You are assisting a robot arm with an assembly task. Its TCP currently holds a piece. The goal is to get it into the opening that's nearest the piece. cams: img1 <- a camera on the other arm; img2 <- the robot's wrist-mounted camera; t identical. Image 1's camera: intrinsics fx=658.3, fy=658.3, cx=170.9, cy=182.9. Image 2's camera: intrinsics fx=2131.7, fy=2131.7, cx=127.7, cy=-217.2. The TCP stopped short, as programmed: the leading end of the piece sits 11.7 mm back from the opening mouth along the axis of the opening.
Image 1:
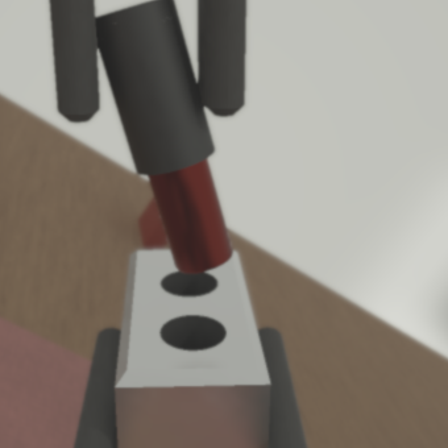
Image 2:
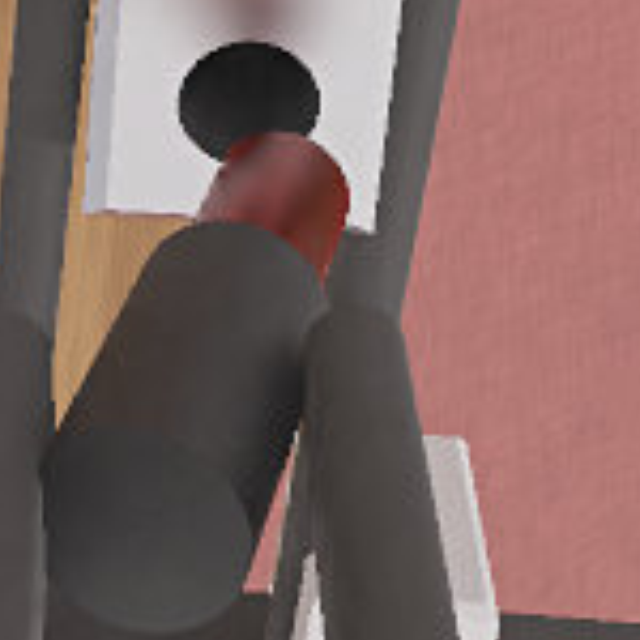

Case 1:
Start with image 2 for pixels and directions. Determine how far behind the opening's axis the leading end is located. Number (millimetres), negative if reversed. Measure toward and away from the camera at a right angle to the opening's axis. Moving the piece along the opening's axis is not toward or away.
-0.2
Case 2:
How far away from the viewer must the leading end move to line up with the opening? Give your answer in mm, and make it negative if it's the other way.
0.2
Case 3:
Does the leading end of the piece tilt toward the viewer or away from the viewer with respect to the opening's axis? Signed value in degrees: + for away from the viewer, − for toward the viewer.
6.4
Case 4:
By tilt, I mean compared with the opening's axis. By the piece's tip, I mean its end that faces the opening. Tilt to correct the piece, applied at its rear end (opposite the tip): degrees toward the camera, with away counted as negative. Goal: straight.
-6.4°
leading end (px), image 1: (204, 260)
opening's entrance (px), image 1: (193, 332)
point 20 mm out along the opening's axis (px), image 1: (192, 208)
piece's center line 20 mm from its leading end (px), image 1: (166, 130)
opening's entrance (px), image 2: (248, 104)
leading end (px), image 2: (284, 190)
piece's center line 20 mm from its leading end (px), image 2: (215, 349)
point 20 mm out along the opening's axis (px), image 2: (262, 267)
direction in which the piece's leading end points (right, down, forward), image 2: [0.26, -0.27, 0.93]
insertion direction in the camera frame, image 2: [0.01, -0.36, 0.93]
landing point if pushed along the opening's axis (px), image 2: (274, 100)
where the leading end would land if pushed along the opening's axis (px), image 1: (204, 330)
